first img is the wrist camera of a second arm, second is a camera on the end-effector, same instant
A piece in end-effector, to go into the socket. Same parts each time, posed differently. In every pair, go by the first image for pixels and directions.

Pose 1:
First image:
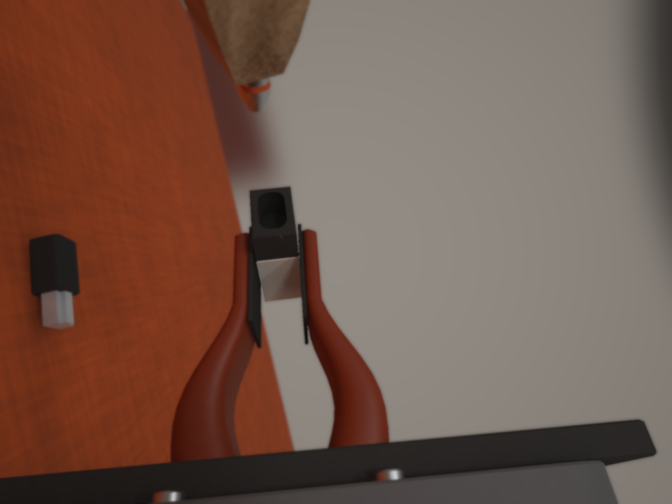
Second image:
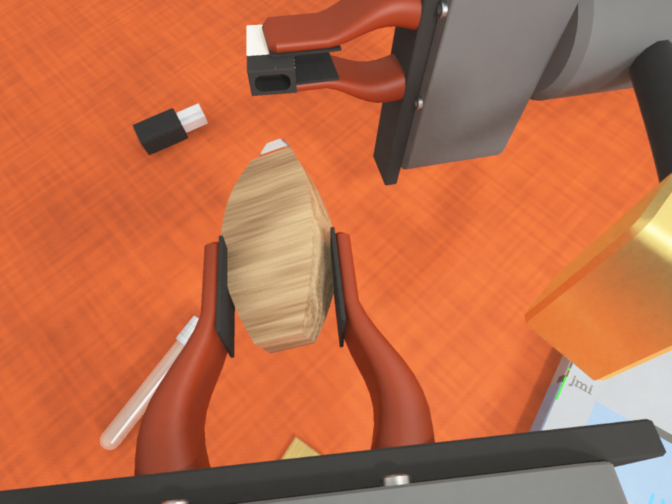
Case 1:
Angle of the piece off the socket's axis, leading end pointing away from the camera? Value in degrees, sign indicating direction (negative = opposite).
0
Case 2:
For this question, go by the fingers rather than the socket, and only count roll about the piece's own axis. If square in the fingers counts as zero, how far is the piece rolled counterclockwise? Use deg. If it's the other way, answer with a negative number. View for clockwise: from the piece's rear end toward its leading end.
+21
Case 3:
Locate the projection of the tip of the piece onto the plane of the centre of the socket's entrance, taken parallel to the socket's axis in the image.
[269, 209]

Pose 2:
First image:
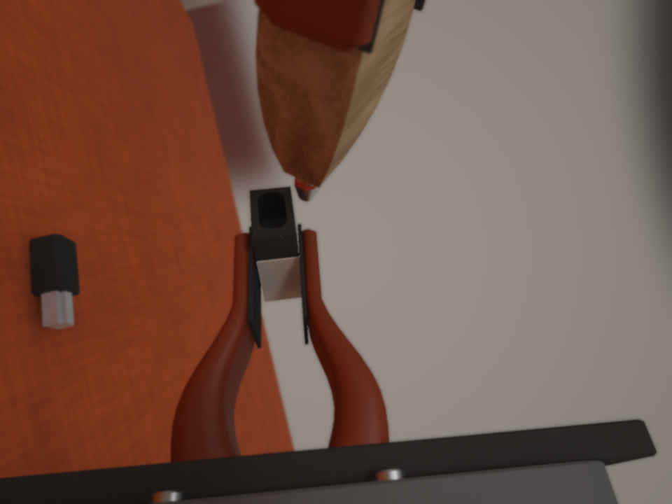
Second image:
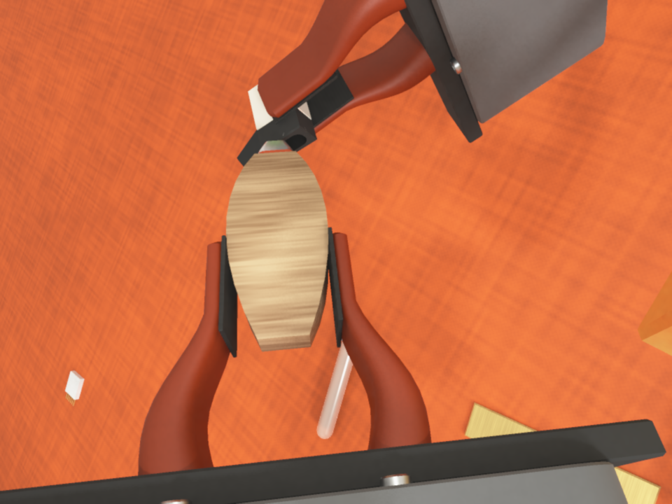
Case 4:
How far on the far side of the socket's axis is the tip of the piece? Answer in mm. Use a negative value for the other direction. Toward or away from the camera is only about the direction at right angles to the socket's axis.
+0.1
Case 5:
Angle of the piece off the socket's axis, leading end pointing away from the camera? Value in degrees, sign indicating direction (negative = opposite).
-3
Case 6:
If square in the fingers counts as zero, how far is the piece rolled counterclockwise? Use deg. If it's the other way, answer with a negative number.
0
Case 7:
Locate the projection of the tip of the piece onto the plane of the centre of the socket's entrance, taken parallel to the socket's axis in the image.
[309, 206]
